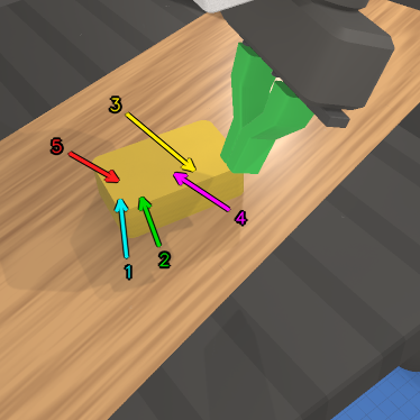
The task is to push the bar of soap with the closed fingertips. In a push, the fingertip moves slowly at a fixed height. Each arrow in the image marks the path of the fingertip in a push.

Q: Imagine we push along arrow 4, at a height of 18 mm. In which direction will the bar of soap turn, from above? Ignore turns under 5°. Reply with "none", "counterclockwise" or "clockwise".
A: none
